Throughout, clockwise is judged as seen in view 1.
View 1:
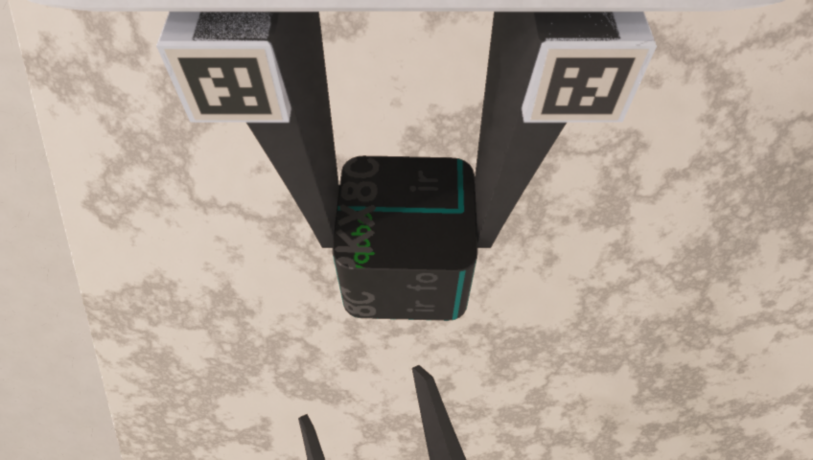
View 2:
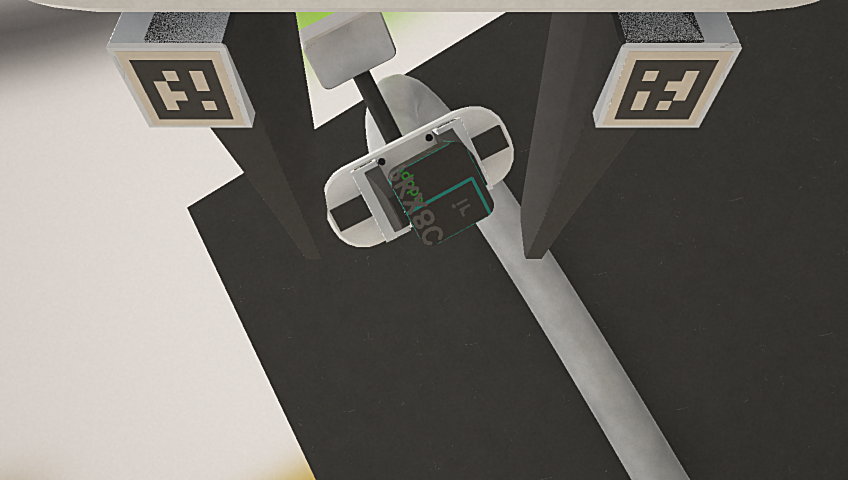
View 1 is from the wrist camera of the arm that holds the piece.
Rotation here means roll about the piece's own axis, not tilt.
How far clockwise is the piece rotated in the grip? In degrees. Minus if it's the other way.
2

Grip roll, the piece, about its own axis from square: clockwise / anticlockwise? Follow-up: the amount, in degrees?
Clockwise, 2 degrees
